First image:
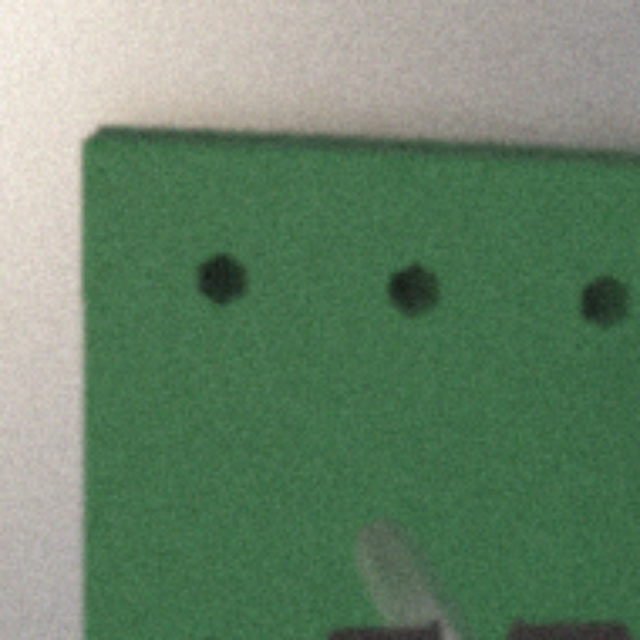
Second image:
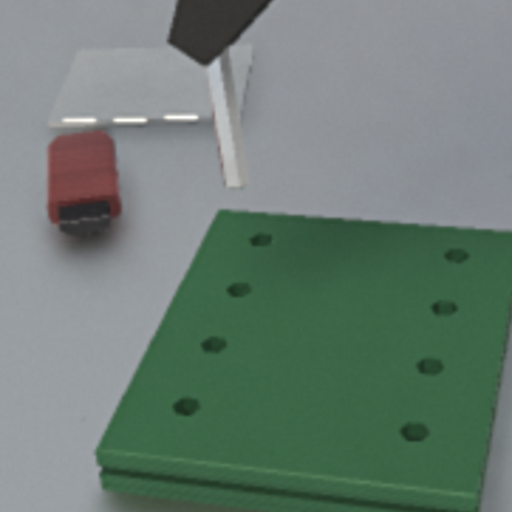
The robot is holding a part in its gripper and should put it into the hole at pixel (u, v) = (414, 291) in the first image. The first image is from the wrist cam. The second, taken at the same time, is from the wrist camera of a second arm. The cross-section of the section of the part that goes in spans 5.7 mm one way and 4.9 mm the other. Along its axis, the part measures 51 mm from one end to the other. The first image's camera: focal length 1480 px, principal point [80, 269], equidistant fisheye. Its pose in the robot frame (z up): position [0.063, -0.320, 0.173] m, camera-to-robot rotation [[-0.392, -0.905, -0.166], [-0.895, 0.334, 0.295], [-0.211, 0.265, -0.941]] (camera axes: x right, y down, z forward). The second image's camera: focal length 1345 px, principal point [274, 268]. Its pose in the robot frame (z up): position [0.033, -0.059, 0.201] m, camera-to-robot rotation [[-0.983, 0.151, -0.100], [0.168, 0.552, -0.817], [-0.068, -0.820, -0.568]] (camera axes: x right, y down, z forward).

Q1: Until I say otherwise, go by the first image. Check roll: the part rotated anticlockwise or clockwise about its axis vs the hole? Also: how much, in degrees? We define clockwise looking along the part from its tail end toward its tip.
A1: 0 degrees

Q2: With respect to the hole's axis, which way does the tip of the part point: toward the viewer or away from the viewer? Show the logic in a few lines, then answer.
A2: Tip at [383, 545]
10 mm back along its center line: [404, 585]
If it were straight, that would be at [379, 599]
The difference has a component of 12.9 px toward the viewer
At about 10.97 px/mm, that's 12.9 / 10.97 = 1.2 mm
Its tail end leans asin(1.2 / 10) = 7° that way, so its tip points away from the viewer
Answer: Away

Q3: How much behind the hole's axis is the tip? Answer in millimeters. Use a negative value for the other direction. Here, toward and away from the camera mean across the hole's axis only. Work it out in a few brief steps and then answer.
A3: The first image: tip at [383, 545], hole at [414, 291]
The second image: tip at [237, 185], hole at [214, 344]
Let g be the gap along the axis, d the offset away from the first image's camera, and s the offset to the right in the first image
s ≈ -2.5 mm
In the first image it looks 21.9 mm out along the axis: 0.28 g + 0.96 d + 0.03 s = 21.9
In the second image it looks 32.3 mm out along the axis: 0.79 g - 0.18 d + 0.58 s = 32.3
Solving: g = 44.9 mm, d = 9.8 mm
Answer: 9.8

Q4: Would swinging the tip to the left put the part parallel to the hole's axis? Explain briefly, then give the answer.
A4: Tip at [383, 545]
10 mm back along its center line: [404, 585]
If it were straight, that would be at [379, 599]
The difference has a component of 24.3 px to the right
At about 12.39 px/mm, that's 24.3 / 12.39 = 2.0 mm
Its tail end leans asin(2.0 / 10) = 12° that way, so its tip points to the left
Answer: No
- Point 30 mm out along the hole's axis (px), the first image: [415, 380]
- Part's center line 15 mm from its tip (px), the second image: [225, 116]
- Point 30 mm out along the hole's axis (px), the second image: [201, 236]
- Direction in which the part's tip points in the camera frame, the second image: [0.14, 0.92, 0.37]
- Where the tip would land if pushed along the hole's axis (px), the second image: [253, 354]
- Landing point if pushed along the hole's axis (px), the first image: [391, 373]

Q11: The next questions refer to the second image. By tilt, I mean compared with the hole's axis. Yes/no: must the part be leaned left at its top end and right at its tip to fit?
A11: no

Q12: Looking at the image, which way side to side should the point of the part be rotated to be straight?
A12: Left
